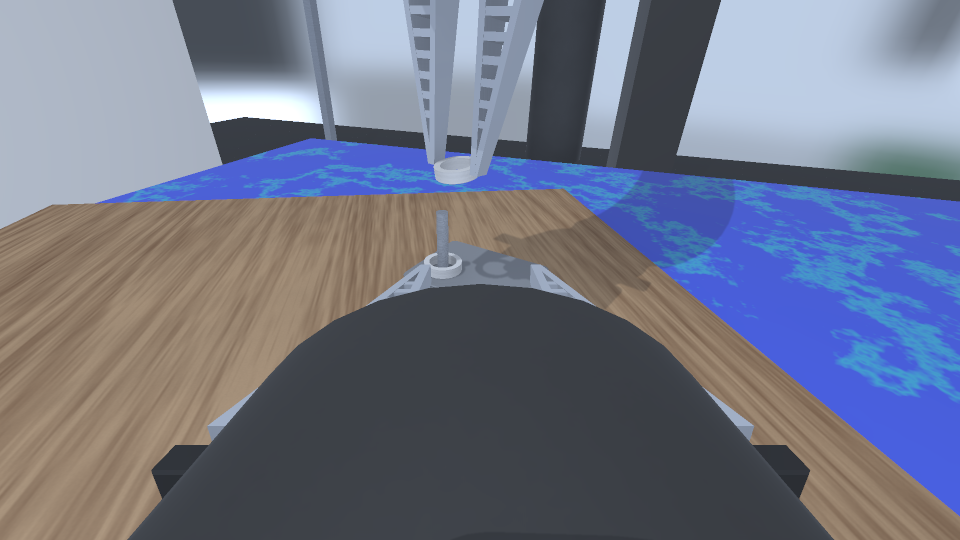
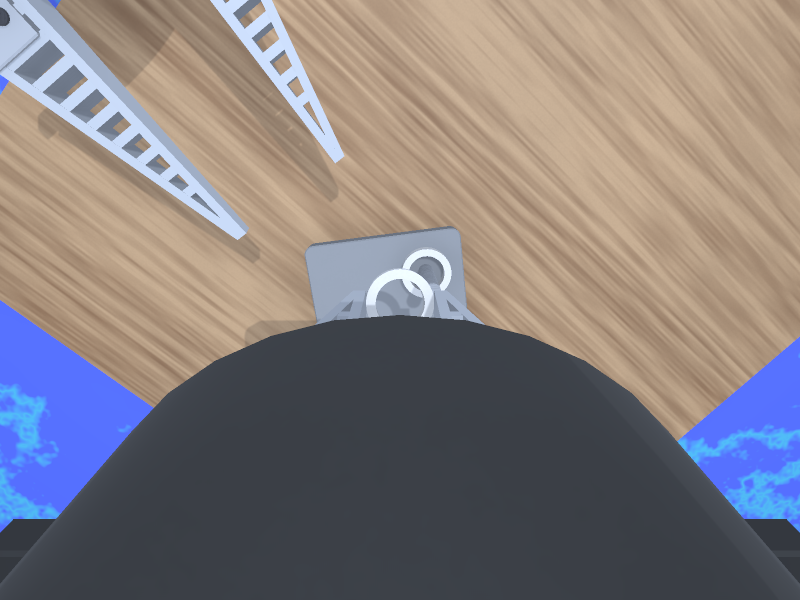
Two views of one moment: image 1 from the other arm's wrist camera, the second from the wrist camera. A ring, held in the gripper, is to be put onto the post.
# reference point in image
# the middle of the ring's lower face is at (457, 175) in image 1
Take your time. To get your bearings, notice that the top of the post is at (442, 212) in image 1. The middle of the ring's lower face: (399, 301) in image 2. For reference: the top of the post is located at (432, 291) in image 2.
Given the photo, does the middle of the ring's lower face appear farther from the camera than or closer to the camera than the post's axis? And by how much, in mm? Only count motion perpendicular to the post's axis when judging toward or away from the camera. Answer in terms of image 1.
Closer, 11 mm
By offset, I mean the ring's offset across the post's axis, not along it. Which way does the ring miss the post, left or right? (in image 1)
right
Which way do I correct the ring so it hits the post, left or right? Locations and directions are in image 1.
left
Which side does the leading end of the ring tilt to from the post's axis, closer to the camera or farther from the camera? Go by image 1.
Farther
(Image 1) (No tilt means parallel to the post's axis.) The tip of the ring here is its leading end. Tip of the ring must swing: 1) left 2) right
1
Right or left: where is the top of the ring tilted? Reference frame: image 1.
left
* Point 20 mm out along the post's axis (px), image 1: (441, 175)
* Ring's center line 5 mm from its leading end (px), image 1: (456, 165)
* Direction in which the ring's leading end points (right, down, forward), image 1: [0.09, 0.81, 0.58]
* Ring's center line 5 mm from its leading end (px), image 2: (400, 303)
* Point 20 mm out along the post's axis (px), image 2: (437, 306)
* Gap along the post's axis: 23 mm
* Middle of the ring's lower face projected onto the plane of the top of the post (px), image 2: (397, 284)
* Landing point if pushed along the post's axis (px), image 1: (457, 219)
